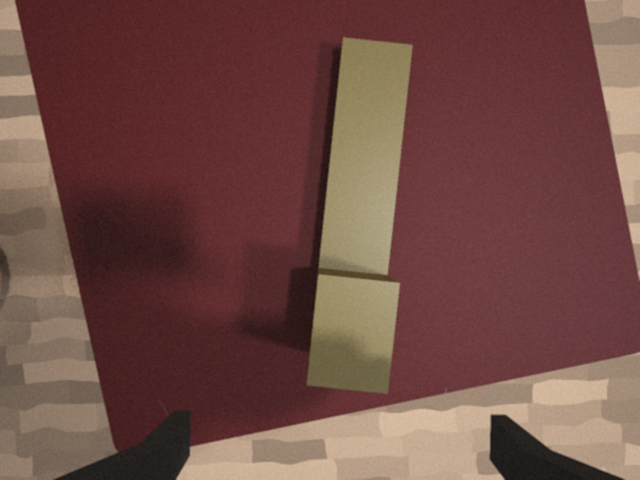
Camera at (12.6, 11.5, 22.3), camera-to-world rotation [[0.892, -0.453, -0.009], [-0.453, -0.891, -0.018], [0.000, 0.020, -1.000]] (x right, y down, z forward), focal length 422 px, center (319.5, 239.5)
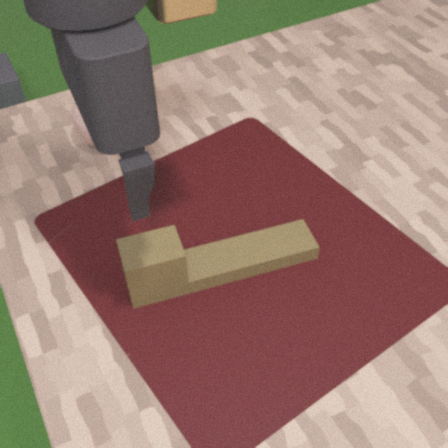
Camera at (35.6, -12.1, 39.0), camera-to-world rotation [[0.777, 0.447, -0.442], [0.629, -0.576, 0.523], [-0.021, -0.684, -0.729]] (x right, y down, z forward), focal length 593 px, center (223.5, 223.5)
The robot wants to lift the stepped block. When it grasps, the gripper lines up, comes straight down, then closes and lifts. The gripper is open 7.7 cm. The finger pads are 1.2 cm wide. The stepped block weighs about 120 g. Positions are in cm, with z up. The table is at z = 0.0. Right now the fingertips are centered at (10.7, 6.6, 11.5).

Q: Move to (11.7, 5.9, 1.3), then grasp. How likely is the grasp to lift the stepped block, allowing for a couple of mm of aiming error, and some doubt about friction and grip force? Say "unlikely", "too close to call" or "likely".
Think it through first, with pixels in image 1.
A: Open fingertips: (277, 339) and (431, 341)
Their height above the table: 1.3 cm
Way in: clear.
The fingers overlap it by 3.4 cm from their tips.
Width at the pads: 3.4 cm
Once gripped, the pads press on it head-on.
Weight: about 120 g
Center of mass: (355, 249), 4.6 cm horizontally from the middle of where it's gripped
The pads can hold that.
Answer: likely

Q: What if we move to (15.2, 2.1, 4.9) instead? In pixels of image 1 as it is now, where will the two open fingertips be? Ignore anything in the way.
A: (385, 405) and (571, 408)

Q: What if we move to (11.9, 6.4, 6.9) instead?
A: (260, 364) and (470, 367)

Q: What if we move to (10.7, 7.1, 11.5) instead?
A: (182, 418) and (482, 422)
